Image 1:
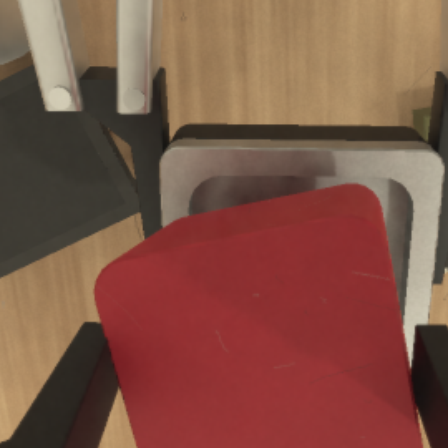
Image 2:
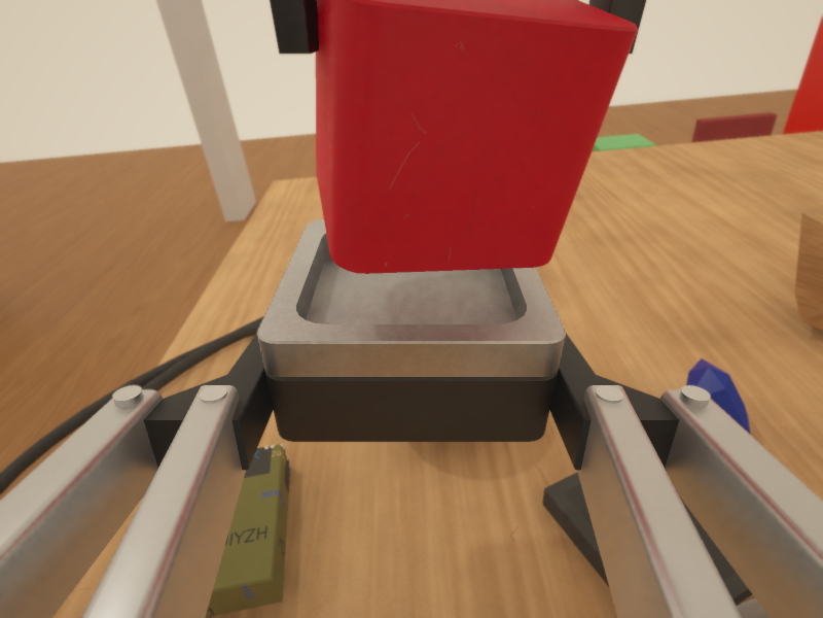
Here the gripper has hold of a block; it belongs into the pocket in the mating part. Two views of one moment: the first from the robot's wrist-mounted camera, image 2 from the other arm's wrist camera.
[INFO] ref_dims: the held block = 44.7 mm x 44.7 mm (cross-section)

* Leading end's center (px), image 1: [287, 308]
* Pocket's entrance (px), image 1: [299, 283]
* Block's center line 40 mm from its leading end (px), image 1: [261, 376]
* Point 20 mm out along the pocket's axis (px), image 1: [303, 320]
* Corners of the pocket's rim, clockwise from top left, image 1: [187, 175], [416, 177], [398, 379], [194, 378]
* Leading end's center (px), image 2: [425, 210]
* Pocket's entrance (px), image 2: [411, 266]
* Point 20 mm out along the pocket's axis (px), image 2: [411, 183]
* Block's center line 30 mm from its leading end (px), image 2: [448, 63]
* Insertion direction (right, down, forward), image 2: [0.00, 0.84, 0.54]
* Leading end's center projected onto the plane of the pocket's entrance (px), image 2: [424, 266]
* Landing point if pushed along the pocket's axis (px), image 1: [285, 283]
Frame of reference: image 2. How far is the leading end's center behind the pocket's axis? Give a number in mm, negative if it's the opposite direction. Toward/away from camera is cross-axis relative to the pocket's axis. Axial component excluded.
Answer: 0.1
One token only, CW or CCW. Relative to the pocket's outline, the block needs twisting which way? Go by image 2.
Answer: CW
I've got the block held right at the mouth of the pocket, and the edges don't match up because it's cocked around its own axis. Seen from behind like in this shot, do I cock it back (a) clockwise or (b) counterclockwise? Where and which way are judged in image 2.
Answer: a
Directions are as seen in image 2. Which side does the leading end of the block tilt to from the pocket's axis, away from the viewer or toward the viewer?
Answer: Away
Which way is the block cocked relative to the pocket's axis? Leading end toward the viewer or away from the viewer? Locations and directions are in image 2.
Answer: Away
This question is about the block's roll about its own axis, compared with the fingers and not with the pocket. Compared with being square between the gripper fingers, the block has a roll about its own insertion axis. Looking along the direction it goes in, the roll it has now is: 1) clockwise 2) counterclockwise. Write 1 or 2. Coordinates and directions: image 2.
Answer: 2
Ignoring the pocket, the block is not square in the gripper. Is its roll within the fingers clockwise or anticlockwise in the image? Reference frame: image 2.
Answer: Anticlockwise
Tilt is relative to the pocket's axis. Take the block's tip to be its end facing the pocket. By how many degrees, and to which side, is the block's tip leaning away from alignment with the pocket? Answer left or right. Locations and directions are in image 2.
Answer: 7 degrees, left
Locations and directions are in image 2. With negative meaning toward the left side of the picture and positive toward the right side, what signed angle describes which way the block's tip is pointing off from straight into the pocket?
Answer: -7°
